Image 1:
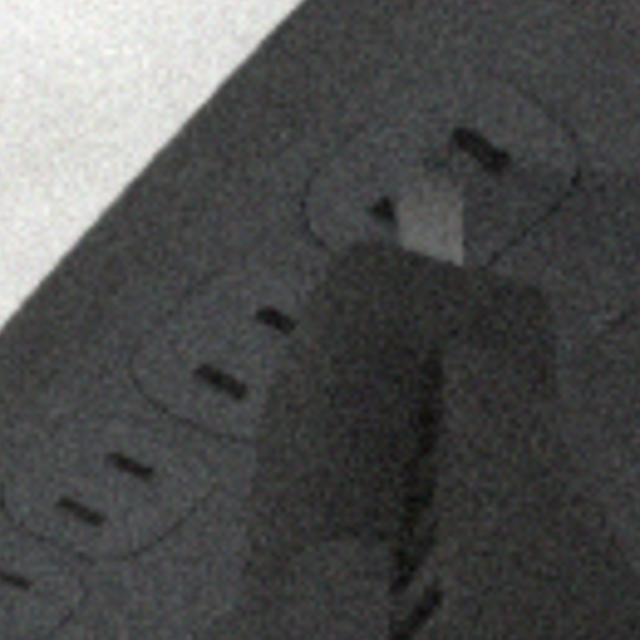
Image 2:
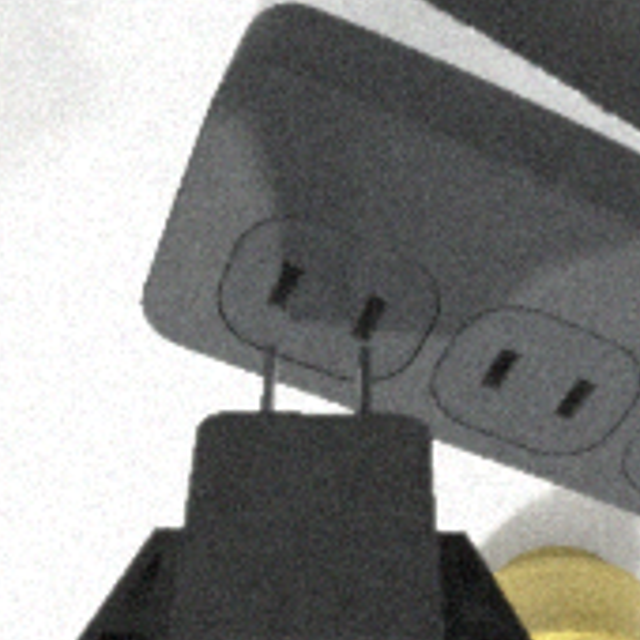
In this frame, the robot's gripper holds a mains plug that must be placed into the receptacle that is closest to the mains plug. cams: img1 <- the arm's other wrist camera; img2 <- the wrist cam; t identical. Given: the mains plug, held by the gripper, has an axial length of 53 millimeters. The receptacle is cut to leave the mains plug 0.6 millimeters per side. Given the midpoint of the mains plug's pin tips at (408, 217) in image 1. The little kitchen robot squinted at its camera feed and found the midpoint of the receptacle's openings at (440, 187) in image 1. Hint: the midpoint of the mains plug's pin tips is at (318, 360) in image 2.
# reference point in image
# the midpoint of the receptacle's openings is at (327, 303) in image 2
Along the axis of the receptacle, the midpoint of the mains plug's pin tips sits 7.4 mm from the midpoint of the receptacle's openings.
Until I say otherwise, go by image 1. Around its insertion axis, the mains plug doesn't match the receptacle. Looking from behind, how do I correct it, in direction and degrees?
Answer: Clockwise by 21.2°

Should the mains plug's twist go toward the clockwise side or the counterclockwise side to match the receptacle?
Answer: clockwise

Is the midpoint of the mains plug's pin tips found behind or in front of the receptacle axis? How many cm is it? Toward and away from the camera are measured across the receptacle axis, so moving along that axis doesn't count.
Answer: in front, 0.24 cm

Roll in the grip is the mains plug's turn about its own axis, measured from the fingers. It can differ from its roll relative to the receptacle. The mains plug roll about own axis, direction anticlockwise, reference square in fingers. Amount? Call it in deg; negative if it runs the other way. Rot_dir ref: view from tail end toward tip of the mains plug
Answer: 0.0

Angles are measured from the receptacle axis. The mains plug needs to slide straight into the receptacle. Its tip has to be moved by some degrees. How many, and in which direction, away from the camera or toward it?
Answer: 2.4 degrees, away from the camera.

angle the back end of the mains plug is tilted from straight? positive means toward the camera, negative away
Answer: -2.4°

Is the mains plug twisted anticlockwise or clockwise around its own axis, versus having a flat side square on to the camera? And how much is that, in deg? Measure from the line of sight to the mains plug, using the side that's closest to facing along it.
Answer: clockwise, 18.9°

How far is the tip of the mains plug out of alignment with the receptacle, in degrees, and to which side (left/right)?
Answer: 5.5 degrees, right

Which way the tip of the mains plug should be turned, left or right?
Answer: It should be turned to the left.

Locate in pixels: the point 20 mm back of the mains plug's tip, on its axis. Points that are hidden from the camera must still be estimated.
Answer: (401, 361)

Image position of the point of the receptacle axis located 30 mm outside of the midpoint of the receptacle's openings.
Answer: (465, 386)

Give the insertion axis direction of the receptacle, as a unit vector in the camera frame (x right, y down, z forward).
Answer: [-0.10, -0.68, 0.73]

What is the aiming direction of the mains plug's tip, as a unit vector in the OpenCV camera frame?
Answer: [-0.01, -0.72, 0.70]

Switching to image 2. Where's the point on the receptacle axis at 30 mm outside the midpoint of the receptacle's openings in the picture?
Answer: (301, 451)

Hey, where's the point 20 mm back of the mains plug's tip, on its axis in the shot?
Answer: (313, 470)

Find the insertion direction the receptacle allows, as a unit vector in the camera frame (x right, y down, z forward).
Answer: [0.07, -0.66, 0.75]

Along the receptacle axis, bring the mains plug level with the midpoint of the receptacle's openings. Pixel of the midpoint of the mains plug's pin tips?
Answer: (323, 328)

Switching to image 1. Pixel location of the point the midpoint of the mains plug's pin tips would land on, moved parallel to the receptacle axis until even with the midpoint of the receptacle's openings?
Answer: (404, 174)

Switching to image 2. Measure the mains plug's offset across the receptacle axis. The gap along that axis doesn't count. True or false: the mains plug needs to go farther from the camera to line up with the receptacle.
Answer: False

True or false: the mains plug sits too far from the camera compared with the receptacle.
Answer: True
